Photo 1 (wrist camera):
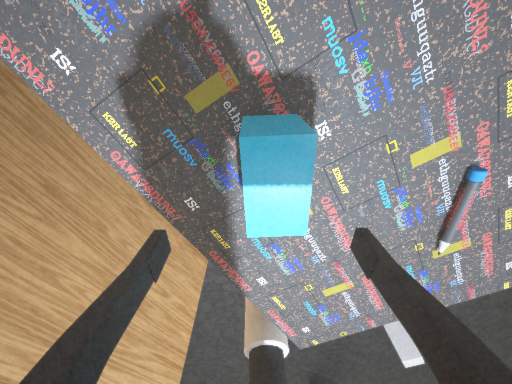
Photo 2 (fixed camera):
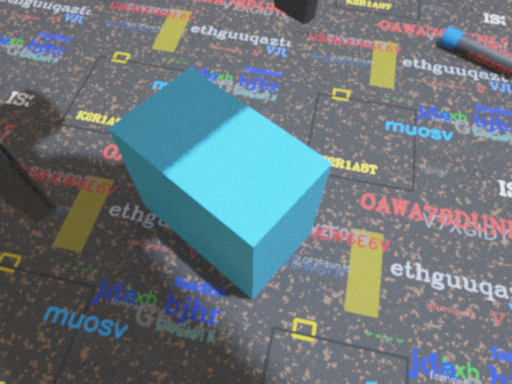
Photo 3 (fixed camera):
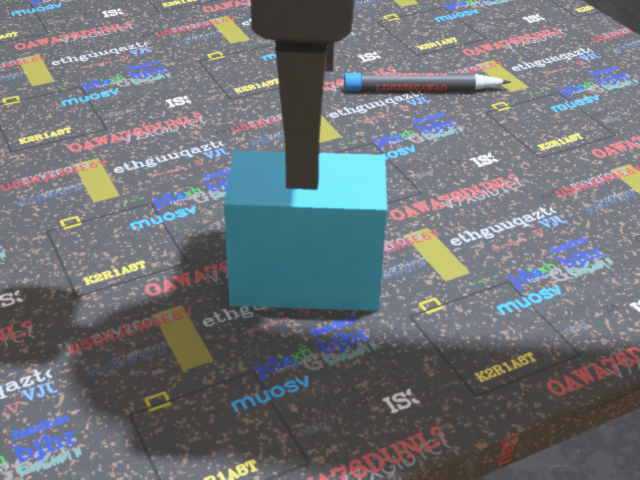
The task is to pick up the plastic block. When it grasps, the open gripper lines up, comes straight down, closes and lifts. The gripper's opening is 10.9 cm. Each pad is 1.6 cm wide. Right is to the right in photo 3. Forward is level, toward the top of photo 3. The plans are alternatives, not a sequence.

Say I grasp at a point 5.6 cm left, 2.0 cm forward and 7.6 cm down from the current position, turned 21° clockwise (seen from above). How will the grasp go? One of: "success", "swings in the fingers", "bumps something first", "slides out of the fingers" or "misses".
slides out of the fingers

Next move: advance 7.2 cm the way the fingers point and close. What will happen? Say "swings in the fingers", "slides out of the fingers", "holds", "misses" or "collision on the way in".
holds

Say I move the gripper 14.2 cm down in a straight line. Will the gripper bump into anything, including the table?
Yes

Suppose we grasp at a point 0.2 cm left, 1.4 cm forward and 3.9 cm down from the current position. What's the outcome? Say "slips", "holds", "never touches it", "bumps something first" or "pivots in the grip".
never touches it

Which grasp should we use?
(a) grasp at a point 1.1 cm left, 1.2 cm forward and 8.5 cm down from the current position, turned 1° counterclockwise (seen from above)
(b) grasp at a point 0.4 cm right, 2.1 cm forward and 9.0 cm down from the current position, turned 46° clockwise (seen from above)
(a)

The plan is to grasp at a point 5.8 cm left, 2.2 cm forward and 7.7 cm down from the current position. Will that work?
No.
